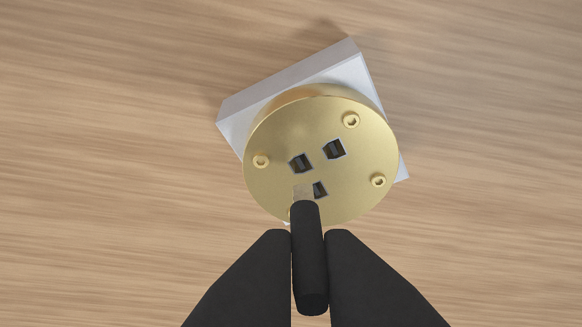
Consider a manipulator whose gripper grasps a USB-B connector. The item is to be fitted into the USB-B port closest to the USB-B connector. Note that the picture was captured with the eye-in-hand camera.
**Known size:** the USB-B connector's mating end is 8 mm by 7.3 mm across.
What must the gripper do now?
Roll the USB-B connector 27° anticlockwise, as seen from its tail end. Then push it straight in.

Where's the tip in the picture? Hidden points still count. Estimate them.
[302, 191]

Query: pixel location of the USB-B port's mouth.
[300, 164]

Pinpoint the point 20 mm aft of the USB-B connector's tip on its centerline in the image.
[305, 227]

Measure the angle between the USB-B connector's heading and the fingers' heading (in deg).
3

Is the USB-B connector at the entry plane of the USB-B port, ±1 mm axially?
No

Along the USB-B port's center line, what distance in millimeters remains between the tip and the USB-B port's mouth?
18.6 mm

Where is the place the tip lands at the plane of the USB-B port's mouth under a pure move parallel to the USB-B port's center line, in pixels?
[300, 165]
